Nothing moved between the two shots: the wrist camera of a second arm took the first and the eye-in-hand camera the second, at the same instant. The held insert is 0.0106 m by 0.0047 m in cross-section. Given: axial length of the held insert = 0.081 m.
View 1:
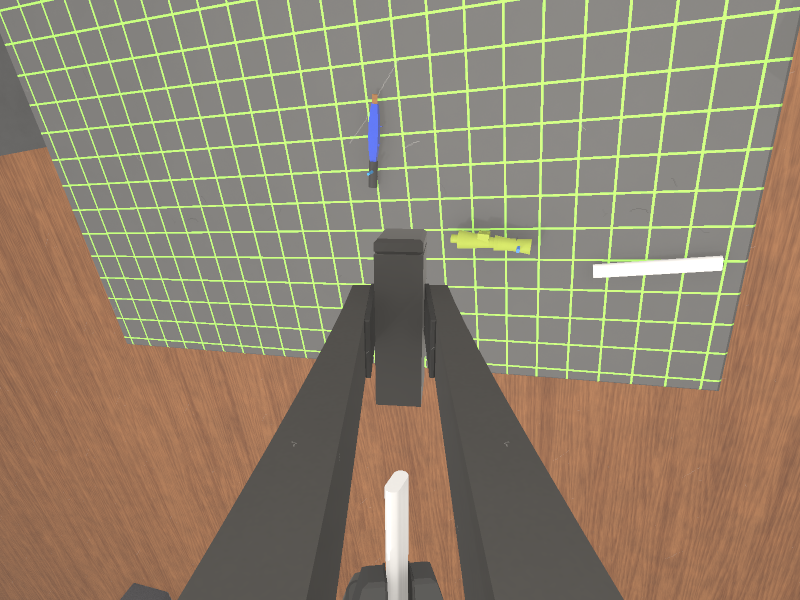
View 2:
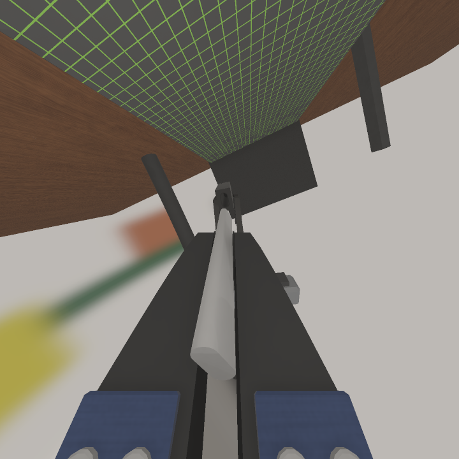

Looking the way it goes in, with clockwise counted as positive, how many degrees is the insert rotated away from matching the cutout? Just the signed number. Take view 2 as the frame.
-17.5
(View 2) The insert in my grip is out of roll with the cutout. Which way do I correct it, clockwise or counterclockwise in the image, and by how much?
Clockwise, by 17.5°.
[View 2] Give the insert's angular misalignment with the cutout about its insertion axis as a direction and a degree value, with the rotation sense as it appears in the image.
anticlockwise 17.5 deg
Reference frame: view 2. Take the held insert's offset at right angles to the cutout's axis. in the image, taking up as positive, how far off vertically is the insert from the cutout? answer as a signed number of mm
-4 mm
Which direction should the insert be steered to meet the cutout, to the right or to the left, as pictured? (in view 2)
It should be steered to the left.
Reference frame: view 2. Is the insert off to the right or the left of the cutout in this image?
The right
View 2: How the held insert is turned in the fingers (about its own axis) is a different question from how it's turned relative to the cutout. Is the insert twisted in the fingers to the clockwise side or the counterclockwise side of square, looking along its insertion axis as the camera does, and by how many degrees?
the counterclockwise side, 28.9 degrees
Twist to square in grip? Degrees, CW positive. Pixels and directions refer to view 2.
+28.9°
